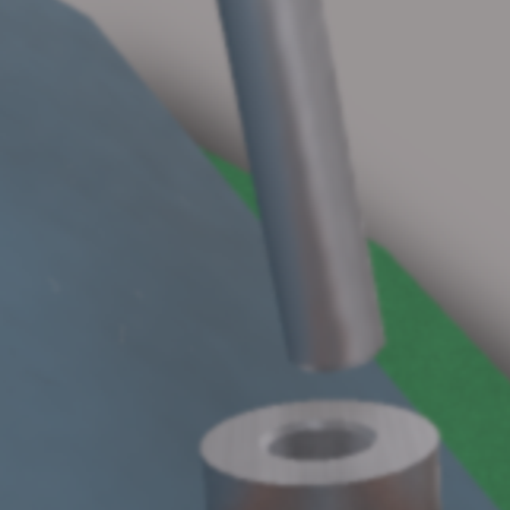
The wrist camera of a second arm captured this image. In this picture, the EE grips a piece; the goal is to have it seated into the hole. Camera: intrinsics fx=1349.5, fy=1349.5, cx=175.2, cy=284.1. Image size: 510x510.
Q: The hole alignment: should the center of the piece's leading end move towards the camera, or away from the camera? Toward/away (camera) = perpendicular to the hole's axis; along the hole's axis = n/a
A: towards
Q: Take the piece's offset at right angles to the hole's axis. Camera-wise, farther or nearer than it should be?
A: Farther
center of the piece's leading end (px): (338, 358)
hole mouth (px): (318, 439)
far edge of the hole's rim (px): (317, 421)
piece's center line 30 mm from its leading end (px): (282, 70)
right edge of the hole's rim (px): (369, 436)
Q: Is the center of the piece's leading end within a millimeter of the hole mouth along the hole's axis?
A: no
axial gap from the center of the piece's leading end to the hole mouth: 8.0 mm
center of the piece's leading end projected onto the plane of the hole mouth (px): (342, 432)
